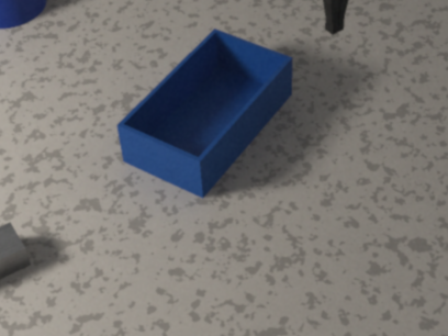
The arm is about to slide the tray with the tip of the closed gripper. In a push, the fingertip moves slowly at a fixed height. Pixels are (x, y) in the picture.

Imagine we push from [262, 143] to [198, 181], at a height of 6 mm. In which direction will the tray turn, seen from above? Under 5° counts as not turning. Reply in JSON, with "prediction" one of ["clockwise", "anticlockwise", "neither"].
{"prediction": "clockwise"}
